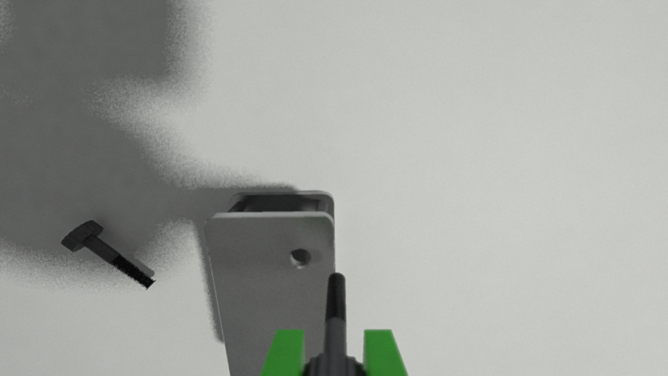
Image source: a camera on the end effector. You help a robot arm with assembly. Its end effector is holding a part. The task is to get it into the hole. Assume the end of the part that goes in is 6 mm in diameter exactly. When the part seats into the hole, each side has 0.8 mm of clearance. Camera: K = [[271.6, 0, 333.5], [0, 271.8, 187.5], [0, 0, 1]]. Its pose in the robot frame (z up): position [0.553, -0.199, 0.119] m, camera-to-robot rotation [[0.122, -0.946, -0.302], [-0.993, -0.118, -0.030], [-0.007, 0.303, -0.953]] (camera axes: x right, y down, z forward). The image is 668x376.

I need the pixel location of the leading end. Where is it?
[336, 279]
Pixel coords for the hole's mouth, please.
[299, 258]
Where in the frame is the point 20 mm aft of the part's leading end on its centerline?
[335, 325]
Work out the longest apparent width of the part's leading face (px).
17
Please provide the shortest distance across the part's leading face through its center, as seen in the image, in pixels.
14
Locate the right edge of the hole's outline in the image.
[309, 259]
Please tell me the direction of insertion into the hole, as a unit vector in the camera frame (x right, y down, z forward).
[0.01, -0.30, 0.95]
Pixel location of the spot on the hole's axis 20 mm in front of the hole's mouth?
[291, 293]
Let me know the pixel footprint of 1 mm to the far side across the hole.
2.3
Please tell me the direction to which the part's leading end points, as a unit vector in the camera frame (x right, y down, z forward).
[0.03, -0.30, 0.95]
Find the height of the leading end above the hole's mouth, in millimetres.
12.2
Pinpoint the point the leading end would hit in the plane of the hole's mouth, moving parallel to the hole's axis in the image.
[336, 259]
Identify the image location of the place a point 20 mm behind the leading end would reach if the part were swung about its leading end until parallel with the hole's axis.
[336, 325]
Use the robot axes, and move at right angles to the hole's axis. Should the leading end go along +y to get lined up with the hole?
Yes
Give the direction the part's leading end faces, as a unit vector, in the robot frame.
[0.00, -0.02, -1.00]
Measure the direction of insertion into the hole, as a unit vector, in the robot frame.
[0.00, 0.00, -1.00]
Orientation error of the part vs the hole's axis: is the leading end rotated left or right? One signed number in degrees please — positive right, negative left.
+1
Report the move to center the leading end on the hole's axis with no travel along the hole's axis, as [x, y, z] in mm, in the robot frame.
[-1.4, 14.0, 0.0]
